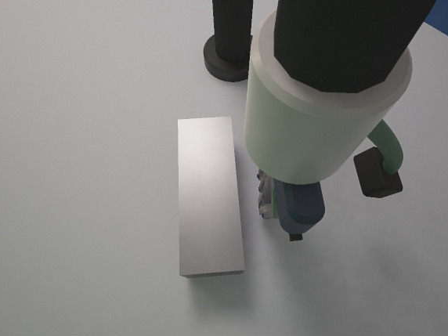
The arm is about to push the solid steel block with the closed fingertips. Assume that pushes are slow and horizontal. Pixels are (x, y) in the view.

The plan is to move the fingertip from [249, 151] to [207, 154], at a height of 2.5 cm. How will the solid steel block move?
It slides, and turns counterclockwise by about 20° (seen from above).

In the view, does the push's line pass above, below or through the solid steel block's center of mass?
Above it

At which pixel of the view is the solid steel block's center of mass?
[209, 195]

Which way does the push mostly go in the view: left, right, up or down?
left
